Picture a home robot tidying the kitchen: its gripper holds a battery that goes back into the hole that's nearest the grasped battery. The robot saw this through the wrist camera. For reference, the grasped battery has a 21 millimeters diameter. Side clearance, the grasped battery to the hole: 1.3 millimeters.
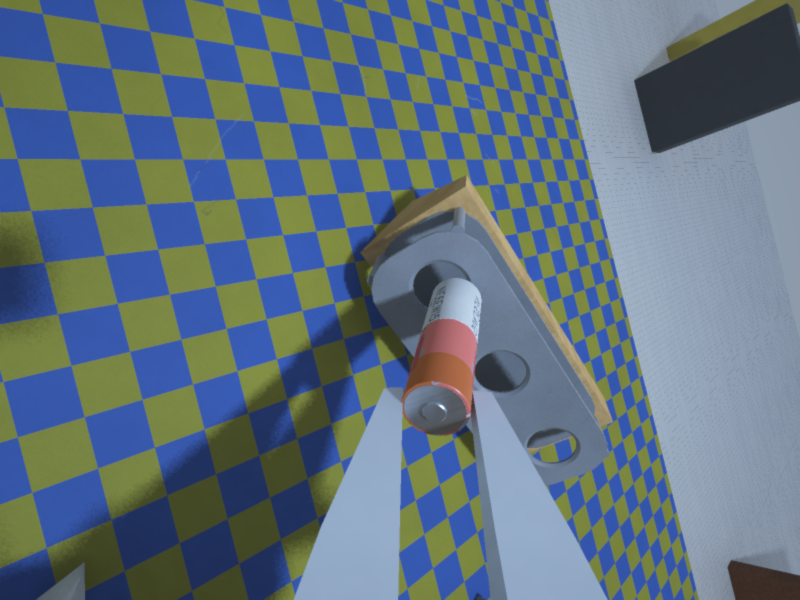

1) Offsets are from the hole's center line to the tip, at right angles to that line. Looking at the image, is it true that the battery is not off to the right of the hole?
No
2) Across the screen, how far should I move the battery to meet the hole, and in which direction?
7.4 mm to the left
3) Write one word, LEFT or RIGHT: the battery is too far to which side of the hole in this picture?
RIGHT
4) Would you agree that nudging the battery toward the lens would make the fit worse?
No
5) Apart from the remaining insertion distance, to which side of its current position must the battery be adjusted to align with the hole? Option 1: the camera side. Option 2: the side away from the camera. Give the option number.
1
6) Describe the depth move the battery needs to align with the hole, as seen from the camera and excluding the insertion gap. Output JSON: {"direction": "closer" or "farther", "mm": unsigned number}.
{"direction": "closer", "mm": 4.0}
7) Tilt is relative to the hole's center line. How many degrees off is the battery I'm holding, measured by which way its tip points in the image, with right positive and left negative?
3°
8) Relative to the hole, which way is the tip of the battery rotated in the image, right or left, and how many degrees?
Right, 3 degrees
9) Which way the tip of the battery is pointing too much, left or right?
It points too much to the right.
